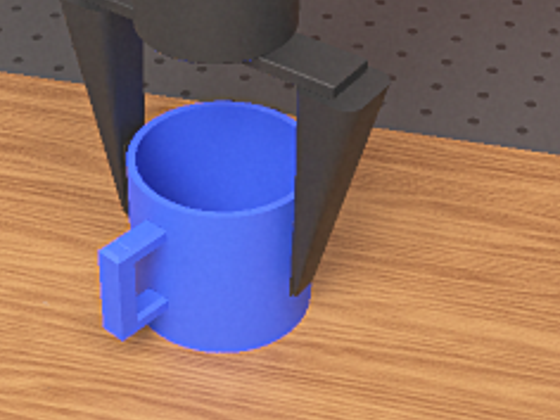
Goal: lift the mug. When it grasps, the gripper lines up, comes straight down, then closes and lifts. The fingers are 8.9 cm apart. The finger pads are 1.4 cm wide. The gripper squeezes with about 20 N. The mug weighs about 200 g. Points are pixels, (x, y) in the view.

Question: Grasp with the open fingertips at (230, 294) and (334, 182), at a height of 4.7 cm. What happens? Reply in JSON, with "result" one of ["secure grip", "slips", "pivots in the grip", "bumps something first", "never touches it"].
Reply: {"result": "slips"}
